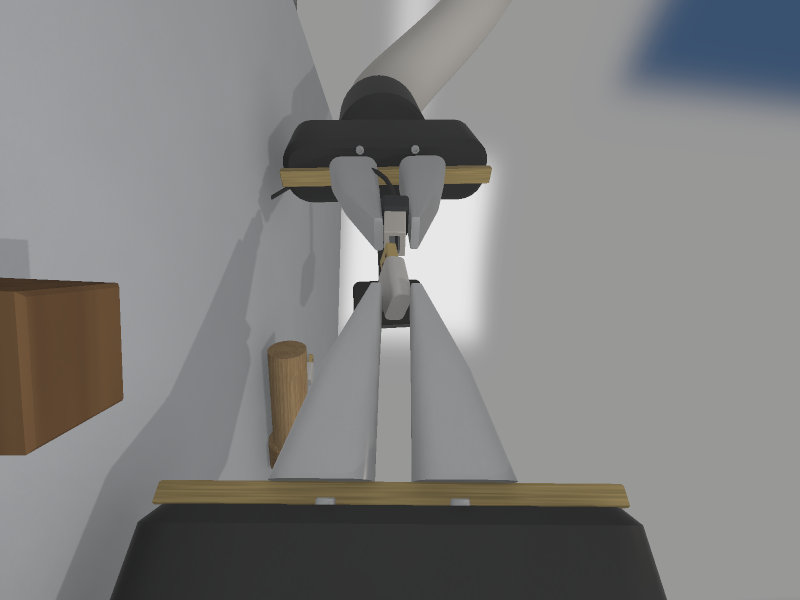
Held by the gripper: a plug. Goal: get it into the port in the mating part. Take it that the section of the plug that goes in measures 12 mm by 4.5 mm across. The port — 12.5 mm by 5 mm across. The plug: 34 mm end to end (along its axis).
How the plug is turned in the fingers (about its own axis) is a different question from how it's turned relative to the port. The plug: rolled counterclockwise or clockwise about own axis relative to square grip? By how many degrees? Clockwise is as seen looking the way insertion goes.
Clockwise, 16°
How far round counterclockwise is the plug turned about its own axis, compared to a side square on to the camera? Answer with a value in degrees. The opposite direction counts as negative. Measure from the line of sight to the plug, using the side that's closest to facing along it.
-24
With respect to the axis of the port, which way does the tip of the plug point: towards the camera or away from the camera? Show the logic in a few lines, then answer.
If it were straight, the plug would be seen about 51° from end-on
It's seen about 40° from end-on
Its rear end leans 51 - 40 = 11° towards the camera, so its tip points away from the camera
Final answer: Away
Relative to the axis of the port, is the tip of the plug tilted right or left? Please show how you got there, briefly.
Tip at (387,252)
30 mm back along its center line: (396,300)
If it were straight, that would be at (385,308)
The difference has a component of 10.6 px right
At about 2.41 px/mm, that's 10.6 / 2.41 = 4.4 mm
Its rear end leans asin(4.4 / 30) = 8° that way, so its tip points left
Final answer: Left
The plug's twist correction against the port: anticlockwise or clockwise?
The twist correction is anticlockwise.
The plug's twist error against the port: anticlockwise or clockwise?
The twist error is clockwise.
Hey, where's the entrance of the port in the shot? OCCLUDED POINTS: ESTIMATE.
(394,244)
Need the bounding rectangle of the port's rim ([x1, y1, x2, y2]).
[389, 235, 400, 253]
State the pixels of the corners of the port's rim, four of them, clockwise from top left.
(389,235), (400,236), (399,253), (389,253)
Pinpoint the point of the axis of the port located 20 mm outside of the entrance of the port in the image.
(393,279)
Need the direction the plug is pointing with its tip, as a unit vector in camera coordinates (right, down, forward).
[-0.15, -0.74, 0.66]
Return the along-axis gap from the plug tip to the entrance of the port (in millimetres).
4.8 mm
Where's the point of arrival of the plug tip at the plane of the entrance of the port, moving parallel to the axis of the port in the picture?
(387,244)
